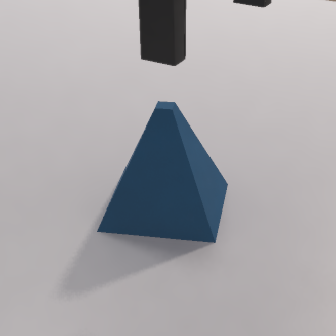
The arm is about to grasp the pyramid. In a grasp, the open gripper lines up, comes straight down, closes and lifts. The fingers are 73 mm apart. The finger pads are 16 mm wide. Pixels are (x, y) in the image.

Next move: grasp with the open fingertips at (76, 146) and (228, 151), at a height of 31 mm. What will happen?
It's held firmly, and lifts cleanly.
